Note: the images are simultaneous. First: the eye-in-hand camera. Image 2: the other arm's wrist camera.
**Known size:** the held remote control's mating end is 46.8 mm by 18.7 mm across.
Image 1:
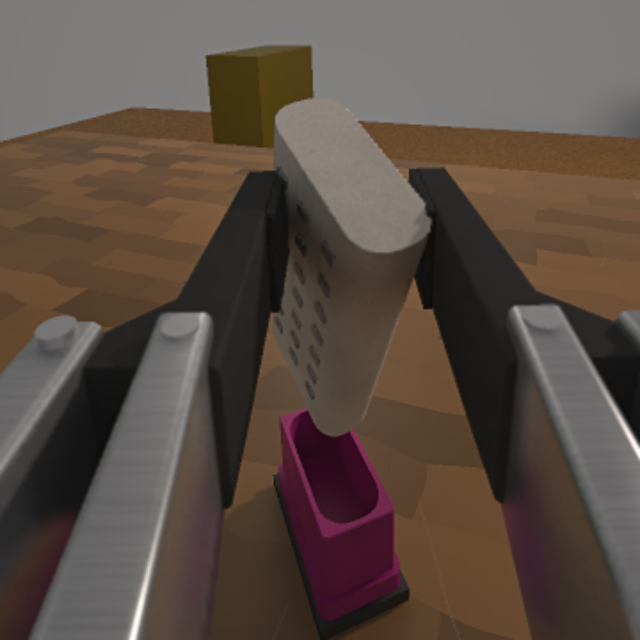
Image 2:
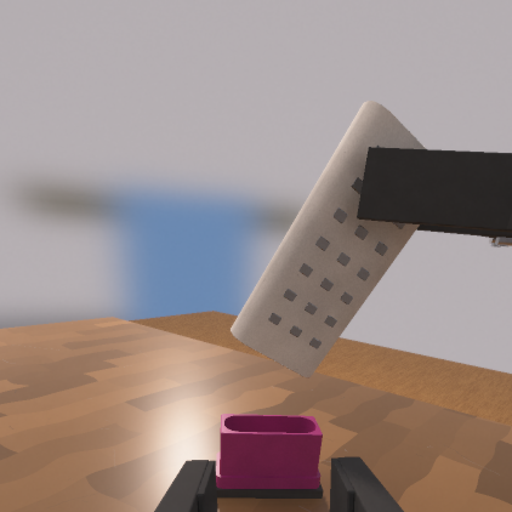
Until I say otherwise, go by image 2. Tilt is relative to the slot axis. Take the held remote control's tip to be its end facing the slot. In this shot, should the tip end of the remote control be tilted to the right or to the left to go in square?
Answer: It should be tilted to the right.
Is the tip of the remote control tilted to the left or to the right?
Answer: The tip is tilted to the left.
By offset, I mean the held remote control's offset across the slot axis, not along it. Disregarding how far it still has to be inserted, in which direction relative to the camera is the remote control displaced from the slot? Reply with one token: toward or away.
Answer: toward
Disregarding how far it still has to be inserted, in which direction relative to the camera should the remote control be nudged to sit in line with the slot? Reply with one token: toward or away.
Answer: away
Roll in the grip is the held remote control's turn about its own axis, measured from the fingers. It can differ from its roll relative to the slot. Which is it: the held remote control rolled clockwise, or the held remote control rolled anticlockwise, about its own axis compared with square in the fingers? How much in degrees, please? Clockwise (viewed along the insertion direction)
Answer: anticlockwise, 27°
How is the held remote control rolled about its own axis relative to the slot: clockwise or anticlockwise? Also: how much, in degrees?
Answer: anticlockwise, 8°
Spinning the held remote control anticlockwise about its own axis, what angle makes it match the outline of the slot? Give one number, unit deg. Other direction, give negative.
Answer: -8
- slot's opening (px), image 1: [331, 457]
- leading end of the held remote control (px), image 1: [317, 365]
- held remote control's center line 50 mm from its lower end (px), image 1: [328, 289]
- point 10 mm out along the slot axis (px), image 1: [330, 435]
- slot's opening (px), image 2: [270, 423]
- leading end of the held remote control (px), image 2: [271, 354]
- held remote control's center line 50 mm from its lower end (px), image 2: [332, 261]
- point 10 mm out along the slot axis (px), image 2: [271, 406]
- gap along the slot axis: 39.3 mm
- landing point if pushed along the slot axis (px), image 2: [266, 426]
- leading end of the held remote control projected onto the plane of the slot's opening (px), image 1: [321, 455]
